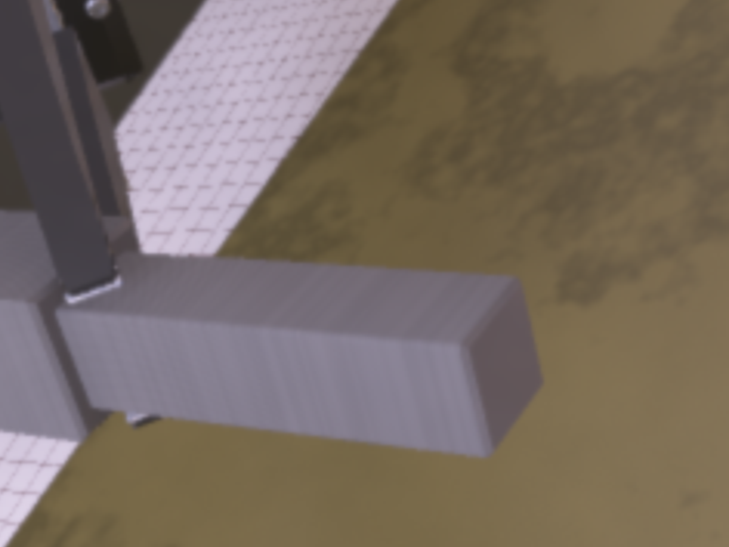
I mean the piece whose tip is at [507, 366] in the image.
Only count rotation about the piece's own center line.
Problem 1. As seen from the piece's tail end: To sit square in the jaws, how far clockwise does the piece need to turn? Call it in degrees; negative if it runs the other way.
15
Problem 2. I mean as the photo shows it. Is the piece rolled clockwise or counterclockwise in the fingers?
Clockwise
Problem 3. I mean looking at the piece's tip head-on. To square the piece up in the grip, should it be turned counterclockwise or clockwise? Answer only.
Counterclockwise
